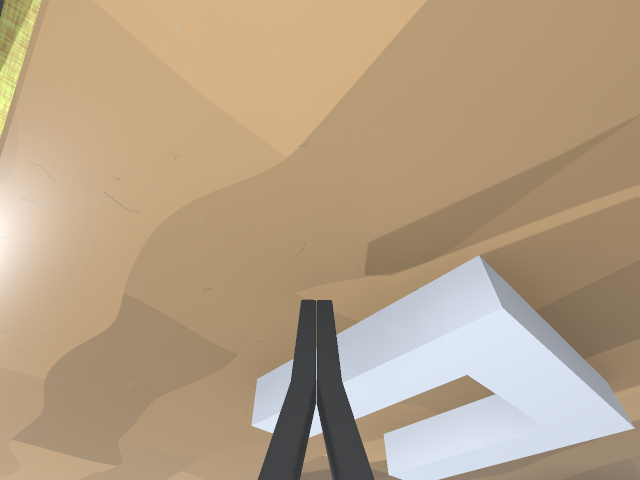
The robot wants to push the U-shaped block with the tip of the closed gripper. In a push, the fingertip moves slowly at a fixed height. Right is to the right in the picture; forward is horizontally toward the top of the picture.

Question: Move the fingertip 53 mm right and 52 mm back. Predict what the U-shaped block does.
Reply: It slides along with almost no turn.

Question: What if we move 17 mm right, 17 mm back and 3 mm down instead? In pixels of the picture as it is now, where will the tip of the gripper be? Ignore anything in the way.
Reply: (361, 333)

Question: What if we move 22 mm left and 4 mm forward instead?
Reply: (253, 308)

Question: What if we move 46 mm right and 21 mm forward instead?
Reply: (460, 275)
